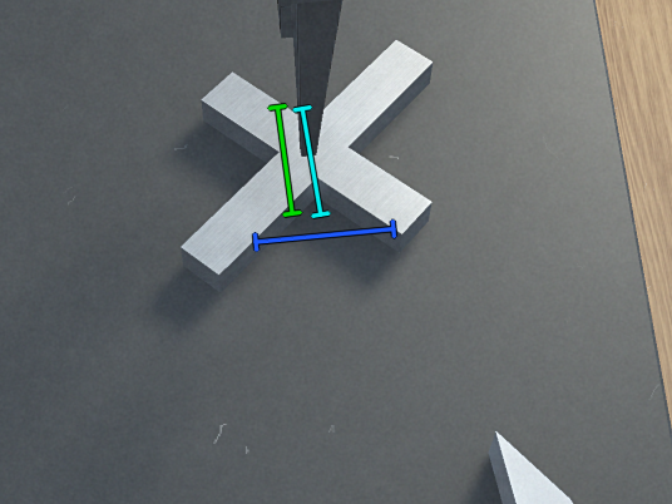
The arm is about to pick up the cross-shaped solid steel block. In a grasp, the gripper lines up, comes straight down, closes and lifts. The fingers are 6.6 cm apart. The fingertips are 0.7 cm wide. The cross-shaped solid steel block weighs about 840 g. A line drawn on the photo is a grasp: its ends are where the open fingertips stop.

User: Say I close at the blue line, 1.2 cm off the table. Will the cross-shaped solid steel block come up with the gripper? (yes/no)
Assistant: no
